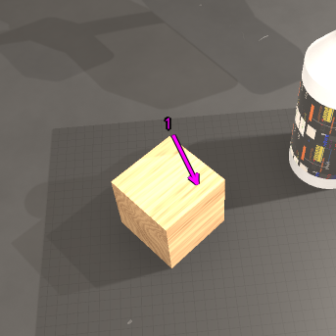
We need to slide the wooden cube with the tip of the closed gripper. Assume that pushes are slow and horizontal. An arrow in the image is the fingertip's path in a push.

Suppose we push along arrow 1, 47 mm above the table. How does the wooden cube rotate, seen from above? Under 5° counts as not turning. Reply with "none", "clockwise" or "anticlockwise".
clockwise
